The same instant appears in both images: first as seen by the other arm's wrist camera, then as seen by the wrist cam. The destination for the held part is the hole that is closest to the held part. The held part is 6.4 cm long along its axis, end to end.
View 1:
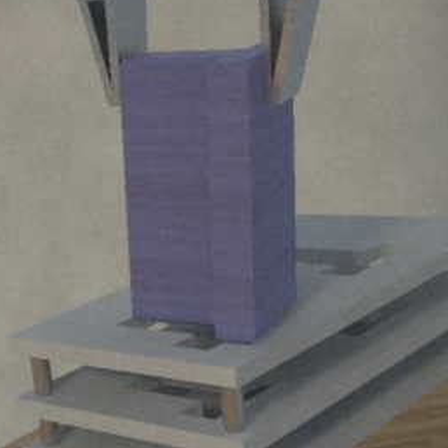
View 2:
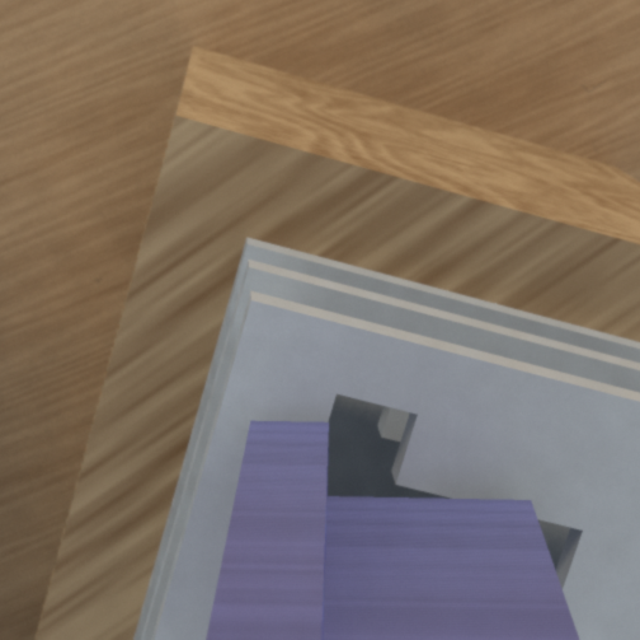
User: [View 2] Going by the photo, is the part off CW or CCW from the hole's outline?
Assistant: It's off 15° CCW.
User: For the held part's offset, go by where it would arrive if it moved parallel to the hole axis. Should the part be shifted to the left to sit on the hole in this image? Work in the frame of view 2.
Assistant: No
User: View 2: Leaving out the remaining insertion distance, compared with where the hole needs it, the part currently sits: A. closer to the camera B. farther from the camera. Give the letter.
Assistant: A
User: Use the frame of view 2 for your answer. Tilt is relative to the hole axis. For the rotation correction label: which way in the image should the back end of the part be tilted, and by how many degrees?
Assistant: Right, 4°
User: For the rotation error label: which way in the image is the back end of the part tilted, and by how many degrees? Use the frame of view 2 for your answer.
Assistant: Left, 4°
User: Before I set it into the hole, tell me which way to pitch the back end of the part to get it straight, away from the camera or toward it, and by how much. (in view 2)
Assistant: Away from the camera by 3°
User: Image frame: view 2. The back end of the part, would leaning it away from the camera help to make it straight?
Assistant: Yes
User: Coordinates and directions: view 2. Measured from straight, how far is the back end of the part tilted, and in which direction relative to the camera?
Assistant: 3°, toward the camera
